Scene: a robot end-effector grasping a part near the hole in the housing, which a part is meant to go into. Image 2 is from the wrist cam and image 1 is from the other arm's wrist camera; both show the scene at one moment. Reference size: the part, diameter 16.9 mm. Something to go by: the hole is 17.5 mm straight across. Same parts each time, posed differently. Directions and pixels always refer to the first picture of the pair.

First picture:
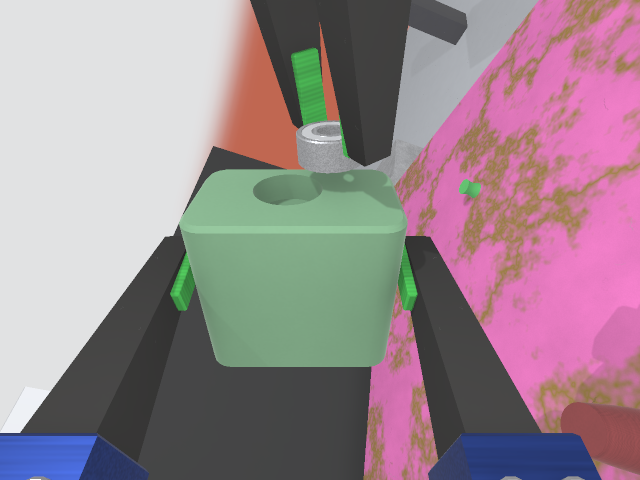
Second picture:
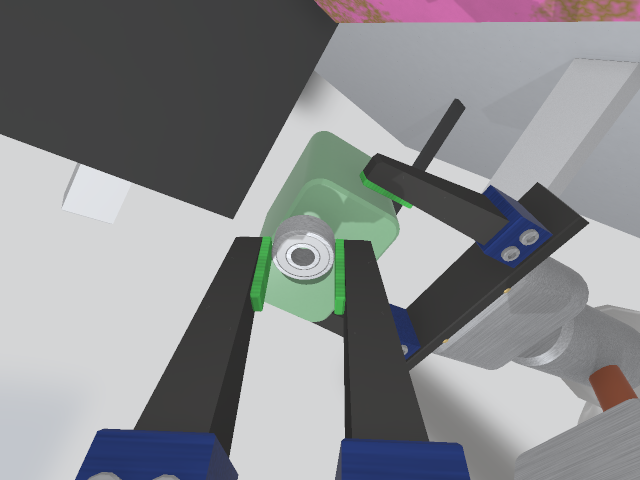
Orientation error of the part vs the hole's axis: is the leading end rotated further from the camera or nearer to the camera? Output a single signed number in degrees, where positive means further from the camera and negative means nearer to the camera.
1

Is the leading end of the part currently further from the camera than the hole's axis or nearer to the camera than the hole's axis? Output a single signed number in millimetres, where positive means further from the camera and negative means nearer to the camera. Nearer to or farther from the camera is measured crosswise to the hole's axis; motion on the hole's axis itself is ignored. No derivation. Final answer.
6

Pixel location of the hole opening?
[287, 188]

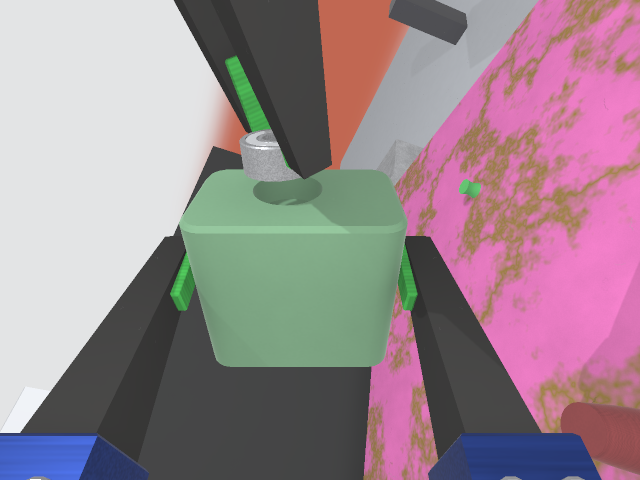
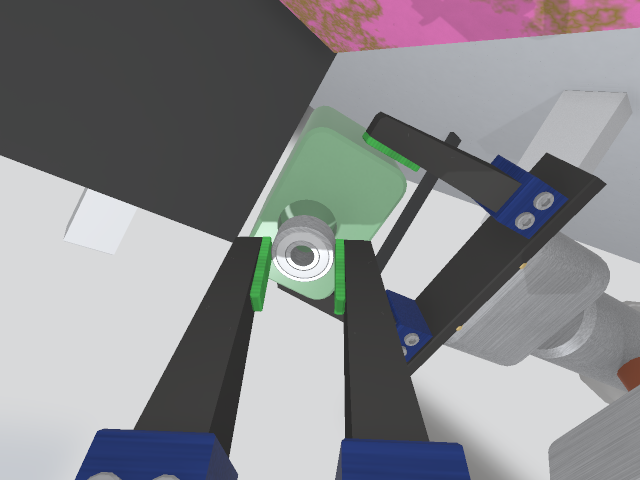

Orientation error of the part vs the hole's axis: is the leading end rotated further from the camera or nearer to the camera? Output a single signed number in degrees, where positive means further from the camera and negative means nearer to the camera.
-3

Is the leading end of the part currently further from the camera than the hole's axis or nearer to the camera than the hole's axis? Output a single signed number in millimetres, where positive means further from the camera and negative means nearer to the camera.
-1

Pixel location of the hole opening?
[287, 188]

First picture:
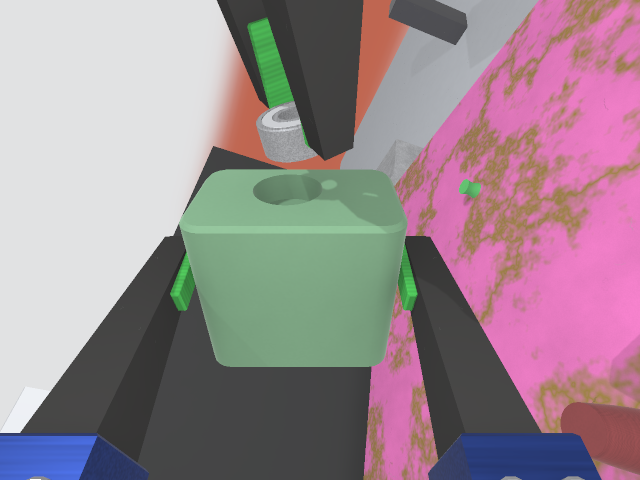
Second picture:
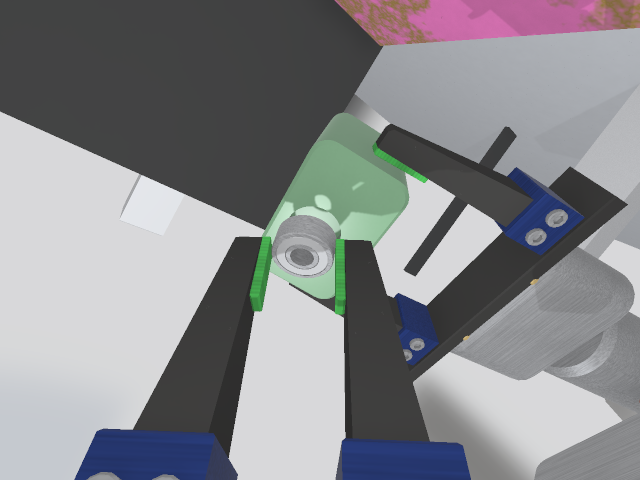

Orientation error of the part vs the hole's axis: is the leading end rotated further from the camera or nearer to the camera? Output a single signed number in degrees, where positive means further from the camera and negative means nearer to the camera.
6

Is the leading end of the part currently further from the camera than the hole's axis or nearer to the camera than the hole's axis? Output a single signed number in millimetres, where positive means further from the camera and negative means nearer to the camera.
1

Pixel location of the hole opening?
[287, 188]

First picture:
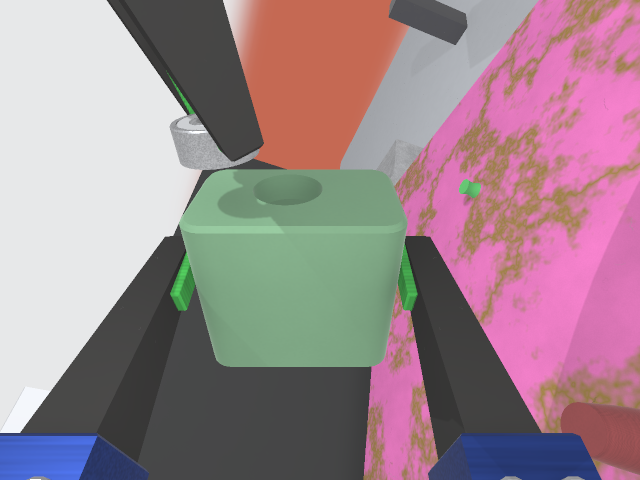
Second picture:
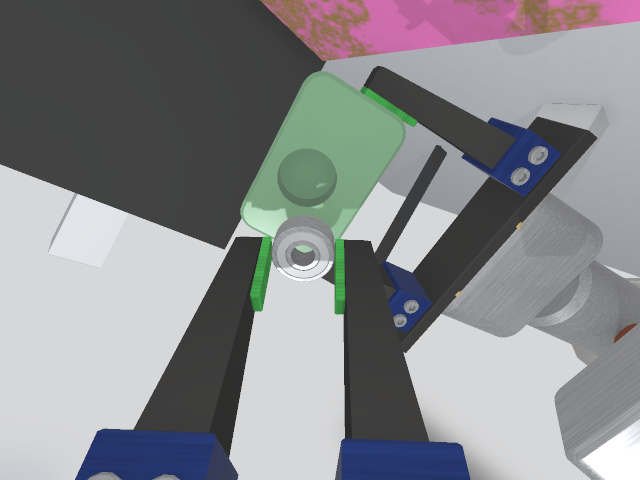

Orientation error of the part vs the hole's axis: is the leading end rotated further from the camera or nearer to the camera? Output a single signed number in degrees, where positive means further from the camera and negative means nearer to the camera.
-1

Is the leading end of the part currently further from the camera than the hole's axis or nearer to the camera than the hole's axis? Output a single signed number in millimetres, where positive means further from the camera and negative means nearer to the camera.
-4

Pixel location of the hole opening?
[287, 188]
